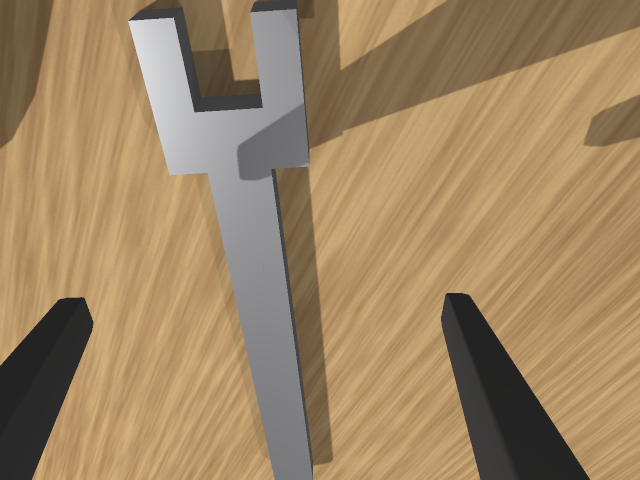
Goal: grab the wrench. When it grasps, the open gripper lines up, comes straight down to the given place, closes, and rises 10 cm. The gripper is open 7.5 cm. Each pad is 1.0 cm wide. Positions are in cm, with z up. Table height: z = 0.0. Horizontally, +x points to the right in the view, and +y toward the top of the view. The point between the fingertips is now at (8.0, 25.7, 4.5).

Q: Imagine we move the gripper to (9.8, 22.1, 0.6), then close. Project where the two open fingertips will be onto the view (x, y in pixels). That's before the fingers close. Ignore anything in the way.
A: (221, 303) and (458, 300)

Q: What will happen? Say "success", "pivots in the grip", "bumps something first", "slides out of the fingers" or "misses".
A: success

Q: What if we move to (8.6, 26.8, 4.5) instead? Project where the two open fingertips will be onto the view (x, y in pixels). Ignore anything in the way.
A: (108, 268) and (485, 264)

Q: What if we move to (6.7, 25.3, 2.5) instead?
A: (68, 267) and (372, 264)

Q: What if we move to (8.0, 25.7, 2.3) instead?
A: (119, 249) and (425, 246)
